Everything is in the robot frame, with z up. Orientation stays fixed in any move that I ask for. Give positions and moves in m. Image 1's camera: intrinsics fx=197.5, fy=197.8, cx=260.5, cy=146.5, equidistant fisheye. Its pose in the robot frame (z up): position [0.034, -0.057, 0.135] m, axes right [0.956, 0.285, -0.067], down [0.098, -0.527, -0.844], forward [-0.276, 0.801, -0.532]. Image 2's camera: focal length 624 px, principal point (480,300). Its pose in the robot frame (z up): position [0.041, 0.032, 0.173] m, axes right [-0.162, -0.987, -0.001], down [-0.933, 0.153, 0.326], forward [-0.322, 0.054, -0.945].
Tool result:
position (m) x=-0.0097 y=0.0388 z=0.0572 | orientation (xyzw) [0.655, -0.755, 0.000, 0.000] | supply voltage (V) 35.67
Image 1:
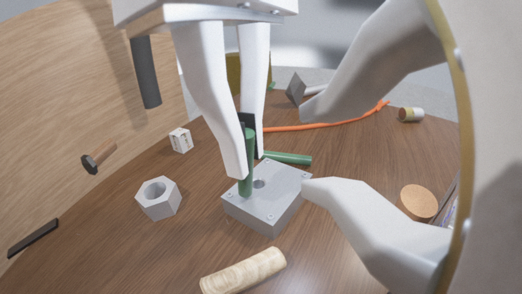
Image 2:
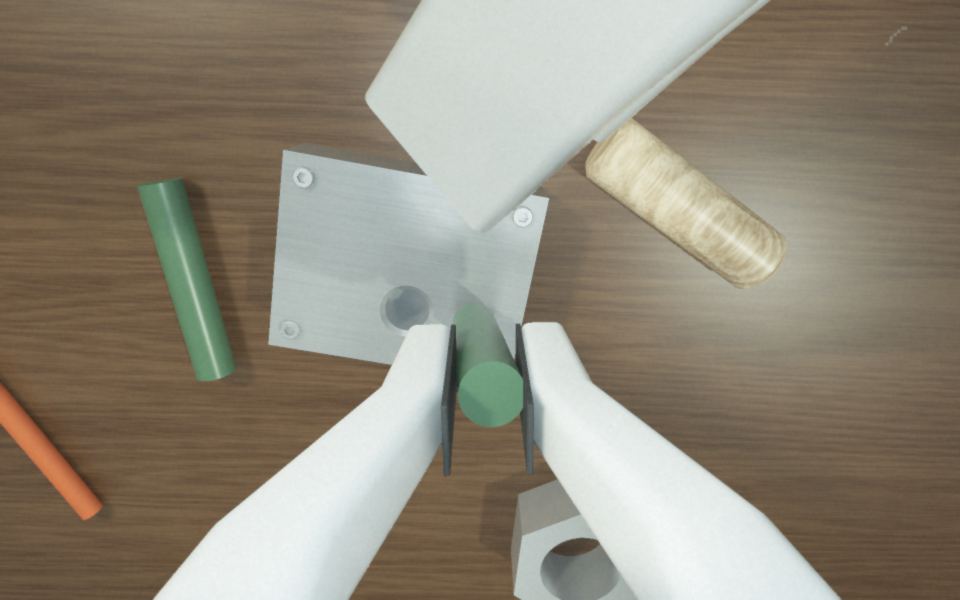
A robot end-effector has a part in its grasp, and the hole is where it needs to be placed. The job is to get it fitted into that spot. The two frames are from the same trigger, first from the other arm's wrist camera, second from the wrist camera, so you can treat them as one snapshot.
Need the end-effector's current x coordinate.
-0.0097
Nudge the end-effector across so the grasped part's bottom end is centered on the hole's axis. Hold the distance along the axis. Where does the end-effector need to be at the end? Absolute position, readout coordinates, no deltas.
x=-0.0050 y=0.0558 z=0.0572
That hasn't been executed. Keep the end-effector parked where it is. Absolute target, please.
x=-0.0097 y=0.0388 z=0.0572
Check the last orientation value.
[0.655, -0.755, 0.000, 0.000]
